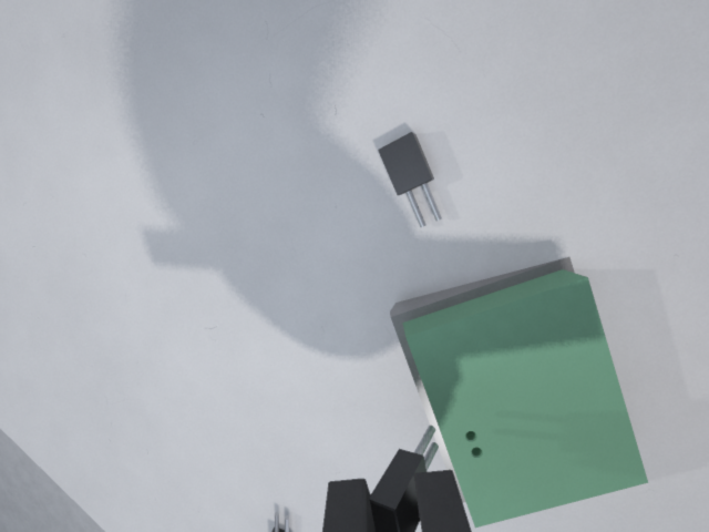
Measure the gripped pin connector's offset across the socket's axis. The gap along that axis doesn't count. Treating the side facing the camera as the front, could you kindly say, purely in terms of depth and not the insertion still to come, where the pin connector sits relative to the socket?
In front of it

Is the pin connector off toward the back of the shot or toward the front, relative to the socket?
Toward the front

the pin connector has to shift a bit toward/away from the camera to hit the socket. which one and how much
away, 10.1 mm

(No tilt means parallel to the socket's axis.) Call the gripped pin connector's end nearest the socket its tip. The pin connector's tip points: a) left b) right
b

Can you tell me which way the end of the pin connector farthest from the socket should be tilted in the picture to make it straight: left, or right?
Right

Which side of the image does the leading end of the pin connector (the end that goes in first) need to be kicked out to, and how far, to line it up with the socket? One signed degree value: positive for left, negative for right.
30°

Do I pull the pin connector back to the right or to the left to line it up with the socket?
right

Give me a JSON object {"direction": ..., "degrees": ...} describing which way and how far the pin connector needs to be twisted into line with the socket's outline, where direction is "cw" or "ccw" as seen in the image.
{"direction": "ccw", "degrees": 11}

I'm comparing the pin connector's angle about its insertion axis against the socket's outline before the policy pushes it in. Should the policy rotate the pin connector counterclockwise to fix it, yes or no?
Yes.

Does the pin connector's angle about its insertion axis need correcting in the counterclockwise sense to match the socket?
Yes.
